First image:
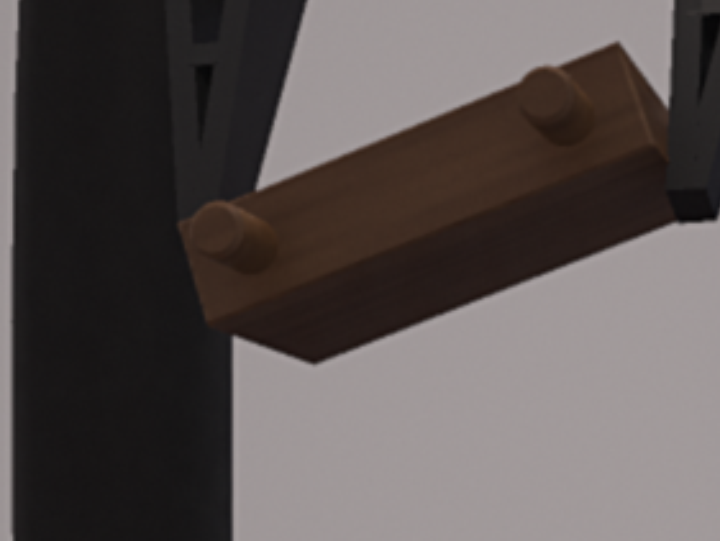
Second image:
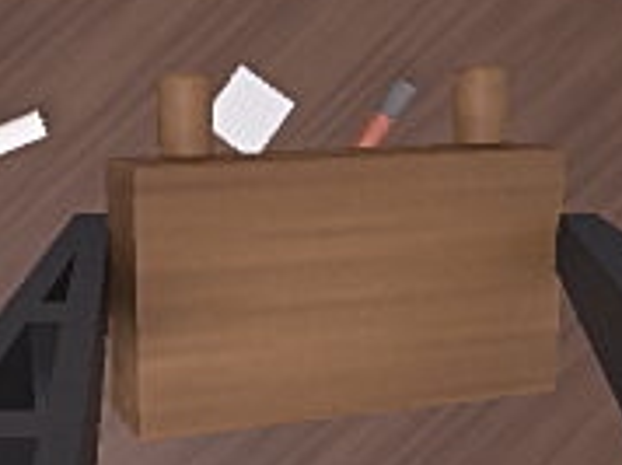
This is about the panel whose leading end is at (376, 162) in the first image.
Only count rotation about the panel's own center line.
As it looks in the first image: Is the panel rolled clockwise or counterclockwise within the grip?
Counterclockwise
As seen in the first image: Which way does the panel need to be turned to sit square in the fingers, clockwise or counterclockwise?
Clockwise
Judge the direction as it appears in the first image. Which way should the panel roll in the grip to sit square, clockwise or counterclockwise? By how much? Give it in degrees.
18° clockwise
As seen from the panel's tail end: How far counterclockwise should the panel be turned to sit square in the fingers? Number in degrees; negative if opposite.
18
